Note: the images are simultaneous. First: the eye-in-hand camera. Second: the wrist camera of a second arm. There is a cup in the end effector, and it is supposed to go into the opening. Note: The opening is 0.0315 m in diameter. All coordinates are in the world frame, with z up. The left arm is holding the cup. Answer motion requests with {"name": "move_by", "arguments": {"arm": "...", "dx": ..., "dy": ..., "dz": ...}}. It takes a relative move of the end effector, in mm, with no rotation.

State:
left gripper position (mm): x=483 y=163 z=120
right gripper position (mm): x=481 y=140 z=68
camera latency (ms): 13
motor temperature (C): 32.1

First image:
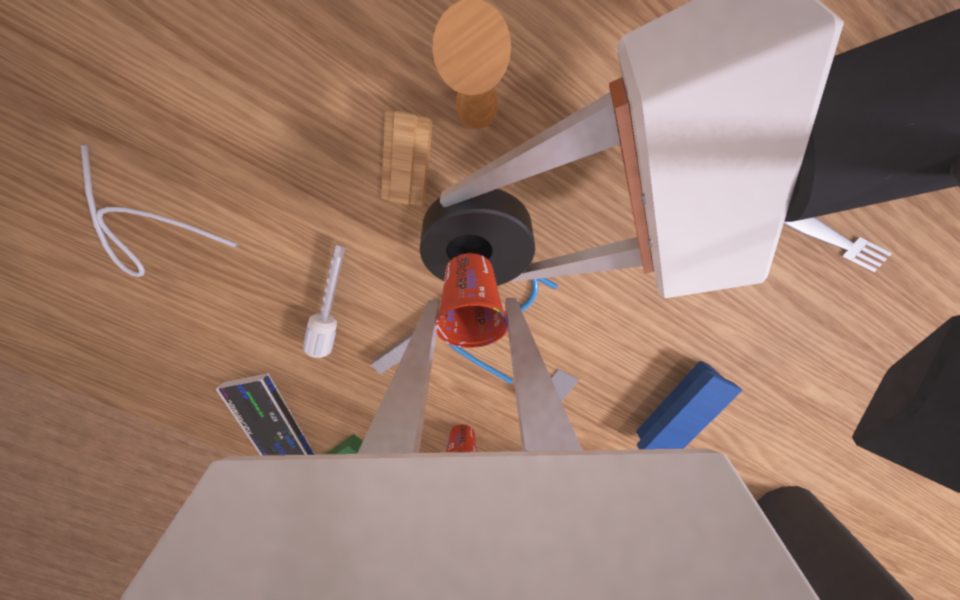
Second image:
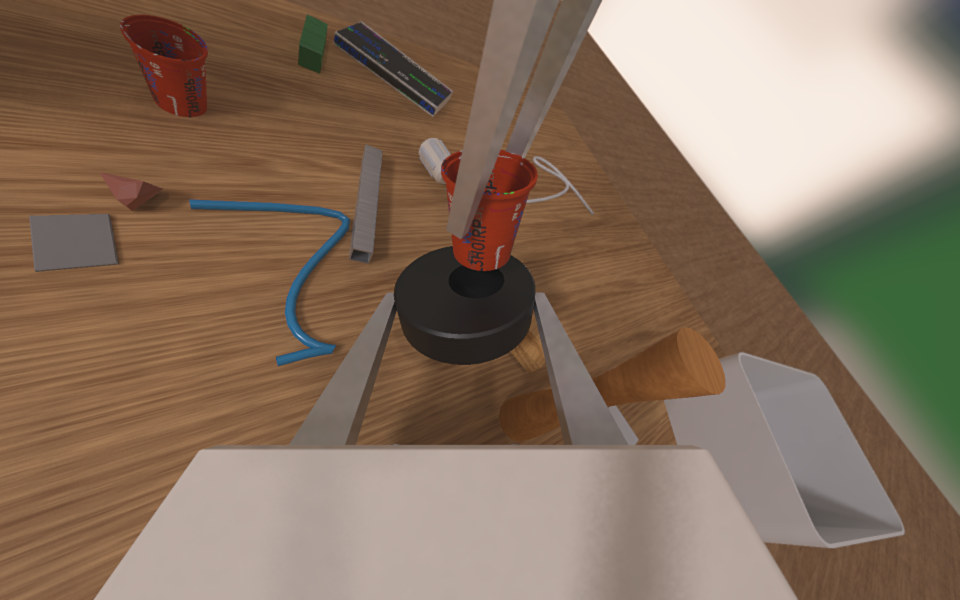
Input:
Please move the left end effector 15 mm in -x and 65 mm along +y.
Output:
{"name": "move_by", "arguments": {"arm": "left", "dx": -15, "dy": 65, "dz": 0}}
